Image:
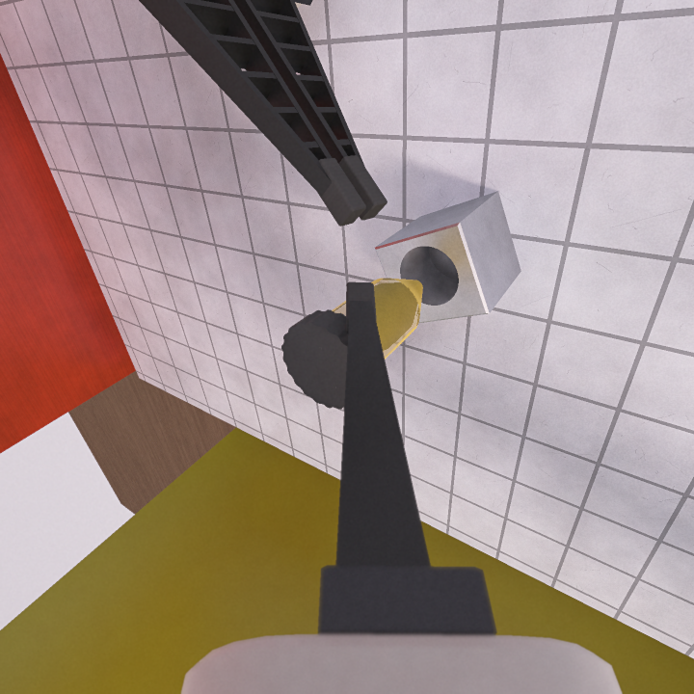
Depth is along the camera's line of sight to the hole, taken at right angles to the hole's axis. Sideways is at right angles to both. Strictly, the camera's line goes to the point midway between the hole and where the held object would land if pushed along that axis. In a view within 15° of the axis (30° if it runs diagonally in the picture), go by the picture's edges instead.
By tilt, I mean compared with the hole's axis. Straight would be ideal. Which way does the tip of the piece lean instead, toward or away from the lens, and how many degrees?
Away from the lens, 2.4°
